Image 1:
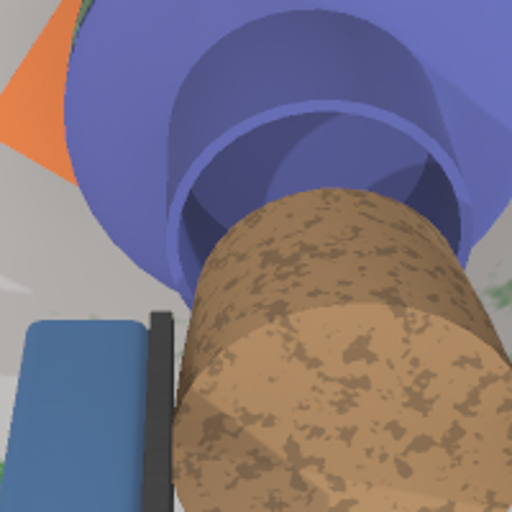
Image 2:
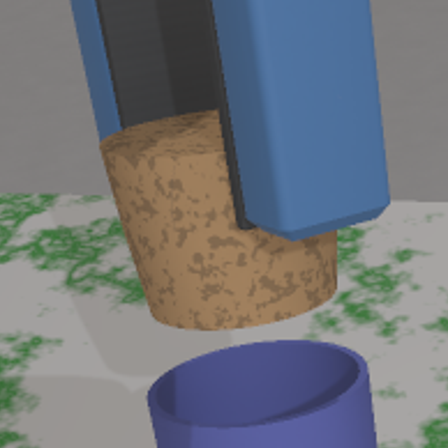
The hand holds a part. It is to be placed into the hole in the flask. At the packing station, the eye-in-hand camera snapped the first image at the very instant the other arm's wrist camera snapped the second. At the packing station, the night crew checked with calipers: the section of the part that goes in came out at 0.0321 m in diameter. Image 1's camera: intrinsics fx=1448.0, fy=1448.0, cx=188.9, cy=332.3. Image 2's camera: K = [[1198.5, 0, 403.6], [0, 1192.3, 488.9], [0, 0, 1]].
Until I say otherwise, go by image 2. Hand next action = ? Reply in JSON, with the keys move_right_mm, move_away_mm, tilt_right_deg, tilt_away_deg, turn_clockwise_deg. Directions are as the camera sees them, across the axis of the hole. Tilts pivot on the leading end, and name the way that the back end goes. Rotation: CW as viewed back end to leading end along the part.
{"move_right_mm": 0.0, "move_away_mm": 0.0, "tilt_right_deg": 0, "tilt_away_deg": 0, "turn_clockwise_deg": 0}
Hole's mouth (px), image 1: [319, 240]
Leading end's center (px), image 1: [328, 307]
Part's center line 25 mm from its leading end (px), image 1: [350, 451]
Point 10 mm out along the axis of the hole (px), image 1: [325, 286]
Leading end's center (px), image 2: [244, 296]
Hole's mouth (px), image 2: [258, 380]
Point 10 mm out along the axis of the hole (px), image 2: [248, 322]
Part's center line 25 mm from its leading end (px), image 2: [217, 133]
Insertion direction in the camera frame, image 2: [0.10, 0.88, 0.47]
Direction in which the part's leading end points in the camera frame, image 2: [0.10, 0.88, 0.47]
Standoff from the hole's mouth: 14 mm
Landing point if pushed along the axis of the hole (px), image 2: [258, 380]
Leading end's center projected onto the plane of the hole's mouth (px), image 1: [319, 240]
